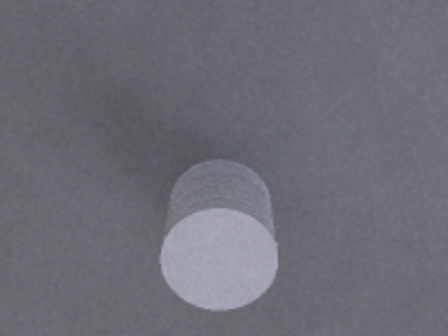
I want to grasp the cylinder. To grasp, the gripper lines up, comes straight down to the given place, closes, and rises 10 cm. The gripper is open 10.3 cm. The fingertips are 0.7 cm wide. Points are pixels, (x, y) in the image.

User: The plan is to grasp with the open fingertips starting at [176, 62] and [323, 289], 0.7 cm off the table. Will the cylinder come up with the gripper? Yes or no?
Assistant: No
